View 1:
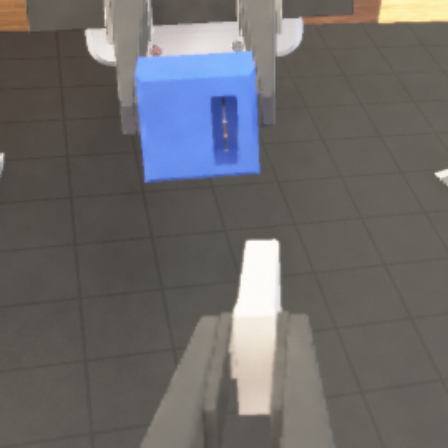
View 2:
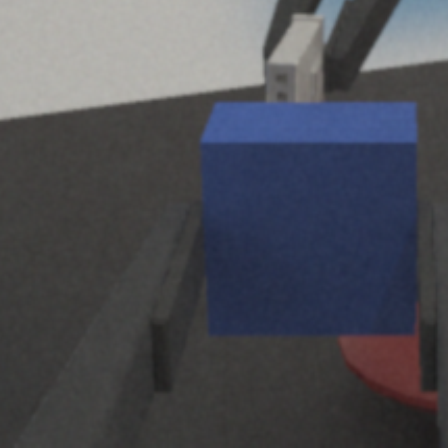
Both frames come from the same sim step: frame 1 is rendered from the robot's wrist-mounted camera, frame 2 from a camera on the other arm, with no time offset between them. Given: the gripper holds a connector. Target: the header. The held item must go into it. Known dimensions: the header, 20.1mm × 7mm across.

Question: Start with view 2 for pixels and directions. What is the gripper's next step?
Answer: Swing the connector's tail end 7° to the left and 2° away from the viewer, pivoting on its leading end. Move the connector 2.5 mm to the right and 11.0 mm toward the viewer. Then slide it straight in.

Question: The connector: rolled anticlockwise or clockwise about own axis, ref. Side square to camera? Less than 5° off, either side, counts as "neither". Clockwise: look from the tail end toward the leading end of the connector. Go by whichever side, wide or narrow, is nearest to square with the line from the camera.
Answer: Clockwise
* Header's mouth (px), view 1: [225, 130]
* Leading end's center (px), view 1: [264, 281]
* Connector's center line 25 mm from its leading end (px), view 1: [257, 353]
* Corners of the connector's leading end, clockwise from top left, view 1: [245, 240], [278, 239], [281, 321], [250, 321]
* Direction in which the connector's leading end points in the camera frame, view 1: [-0.01, -0.34, 0.94]
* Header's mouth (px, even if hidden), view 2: [275, 197]
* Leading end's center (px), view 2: [282, 106]
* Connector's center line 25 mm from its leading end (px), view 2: [306, 63]
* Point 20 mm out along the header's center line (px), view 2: [287, 143]
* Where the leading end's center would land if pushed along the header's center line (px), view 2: [246, 254]
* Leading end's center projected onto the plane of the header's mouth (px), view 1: [245, 163]
